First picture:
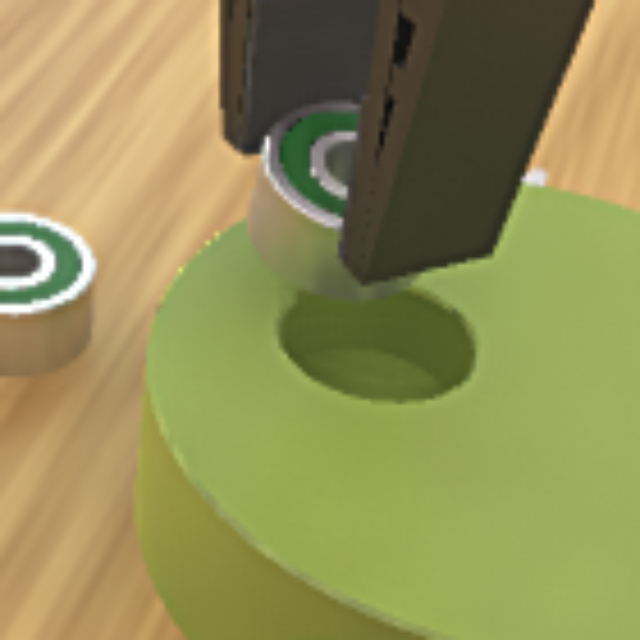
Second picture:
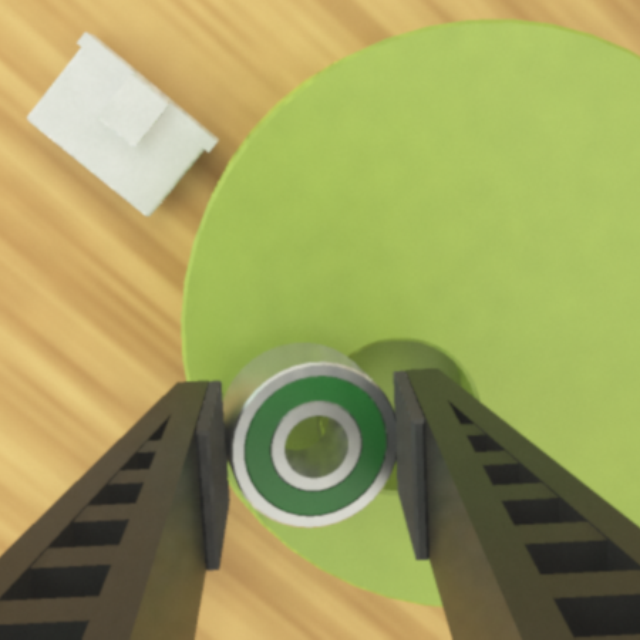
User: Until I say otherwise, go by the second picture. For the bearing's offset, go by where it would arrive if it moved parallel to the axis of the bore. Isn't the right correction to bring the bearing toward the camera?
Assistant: No
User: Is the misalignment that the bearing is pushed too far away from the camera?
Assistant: No
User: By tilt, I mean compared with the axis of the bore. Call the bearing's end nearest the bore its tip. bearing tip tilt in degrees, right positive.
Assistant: -10
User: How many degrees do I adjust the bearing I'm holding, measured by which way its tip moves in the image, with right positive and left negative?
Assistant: 10°
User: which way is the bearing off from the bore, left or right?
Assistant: left
